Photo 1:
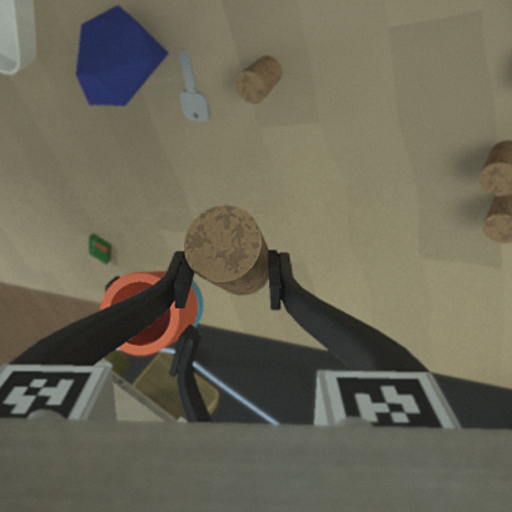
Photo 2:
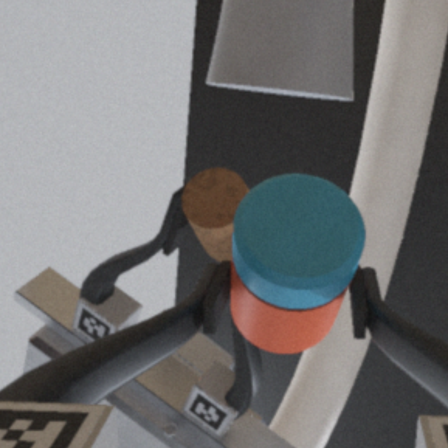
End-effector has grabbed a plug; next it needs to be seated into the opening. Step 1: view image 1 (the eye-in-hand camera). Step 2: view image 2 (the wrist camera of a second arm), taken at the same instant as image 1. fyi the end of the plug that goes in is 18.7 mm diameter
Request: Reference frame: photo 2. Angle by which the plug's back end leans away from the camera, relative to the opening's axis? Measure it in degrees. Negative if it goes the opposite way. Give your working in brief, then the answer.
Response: Leading end at (214, 197)
20 mm back along its center line: (231, 226)
If it were straight, that would be at (215, 235)
The difference has a component of 9.1 px further from the camera
At about 3.05 px/mm, that's 9.1 / 3.05 = 3.0 mm
Its back end leans asin(3.0 / 20) = 9° that way, so its leading end points nearer to the camera
Answer: 9
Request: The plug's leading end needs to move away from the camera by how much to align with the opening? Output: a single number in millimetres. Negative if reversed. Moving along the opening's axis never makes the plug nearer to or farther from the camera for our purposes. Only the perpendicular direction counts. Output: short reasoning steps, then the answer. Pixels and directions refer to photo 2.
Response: Photo 2: leading end at (214, 197), opening at (284, 303)
Photo 1: leading end at (243, 266), opening at (139, 313)
Let g be the gap along the axis, d the offset away from photo 2's camera, and s the offset to the right in photo 2
s ≈ -19.0 mm
In photo 2 it looks -22.8 mm out along the axis: 0.4 g - 0.9 d - 0.14 s = -22.8
In photo 1 it looks -4.6 mm across the axis (down is positive): -0.65 d - 0.76 s = -4.6
Solving: g = 2.3 mm, d = 29.3 mm
Answer: -29.3
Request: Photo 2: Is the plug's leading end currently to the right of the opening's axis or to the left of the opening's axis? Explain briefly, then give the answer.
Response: Leading end at (214, 197), opening at (284, 303)
Gap along the axis ≈ 2.4 mm
Pushed straight in, it lands at (214, 192)
Its miss has a component of 77.7 px to the left
Scale that way ≈ 4.09 px/mm
Offset = 77.7 / 4.09 = 19.0 mm
Answer: left
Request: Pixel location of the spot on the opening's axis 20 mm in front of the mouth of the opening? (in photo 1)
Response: (115, 320)
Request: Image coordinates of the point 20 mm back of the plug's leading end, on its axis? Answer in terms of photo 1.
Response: (226, 247)
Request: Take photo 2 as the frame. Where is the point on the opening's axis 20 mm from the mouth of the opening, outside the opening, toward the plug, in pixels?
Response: (277, 333)
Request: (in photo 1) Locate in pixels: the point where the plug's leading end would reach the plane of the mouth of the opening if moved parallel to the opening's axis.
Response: (244, 266)
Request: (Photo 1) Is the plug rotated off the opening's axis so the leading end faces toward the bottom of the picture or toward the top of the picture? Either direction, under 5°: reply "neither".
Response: down
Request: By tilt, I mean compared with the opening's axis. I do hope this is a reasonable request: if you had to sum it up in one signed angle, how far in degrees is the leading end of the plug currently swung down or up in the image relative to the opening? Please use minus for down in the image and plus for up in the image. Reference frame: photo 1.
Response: -14°
